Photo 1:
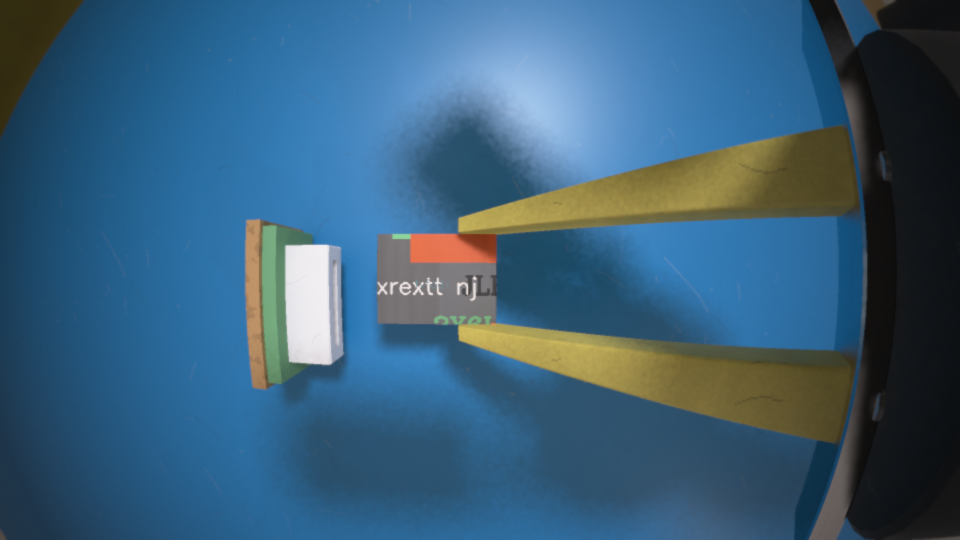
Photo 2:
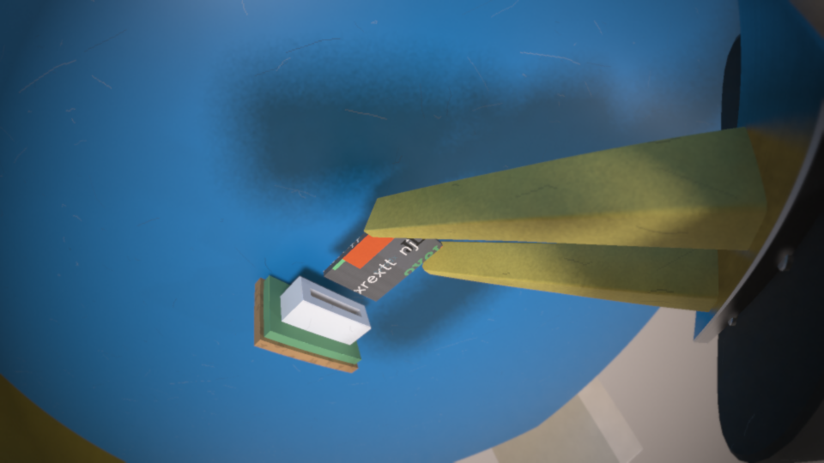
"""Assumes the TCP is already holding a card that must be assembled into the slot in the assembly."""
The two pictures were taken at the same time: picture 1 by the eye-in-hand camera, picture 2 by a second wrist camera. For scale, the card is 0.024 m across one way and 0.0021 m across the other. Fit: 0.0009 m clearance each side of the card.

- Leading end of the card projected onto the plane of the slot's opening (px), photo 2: (324, 312)
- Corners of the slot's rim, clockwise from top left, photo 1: (333, 260), (337, 260), (339, 345), (335, 347)
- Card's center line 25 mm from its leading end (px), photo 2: (404, 241)
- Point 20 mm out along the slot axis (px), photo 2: (371, 272)
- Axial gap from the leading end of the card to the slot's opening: 14.9 mm
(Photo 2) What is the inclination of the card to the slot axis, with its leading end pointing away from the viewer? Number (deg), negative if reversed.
1
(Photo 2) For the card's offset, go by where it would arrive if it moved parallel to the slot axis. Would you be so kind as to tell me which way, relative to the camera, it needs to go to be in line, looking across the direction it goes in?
Away from the camera
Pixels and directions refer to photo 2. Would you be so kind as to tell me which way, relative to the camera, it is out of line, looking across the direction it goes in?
Toward the camera
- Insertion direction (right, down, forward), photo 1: [-1.00, 0.00, -0.06]
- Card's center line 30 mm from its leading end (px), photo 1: (488, 279)
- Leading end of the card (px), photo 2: (350, 287)
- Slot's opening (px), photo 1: (335, 303)
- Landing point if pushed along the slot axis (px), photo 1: (326, 278)
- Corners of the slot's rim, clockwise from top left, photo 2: (309, 287), (359, 309), (361, 317), (311, 295)
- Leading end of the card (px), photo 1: (377, 278)
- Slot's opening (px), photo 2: (337, 303)
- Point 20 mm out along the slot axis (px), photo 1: (400, 304)
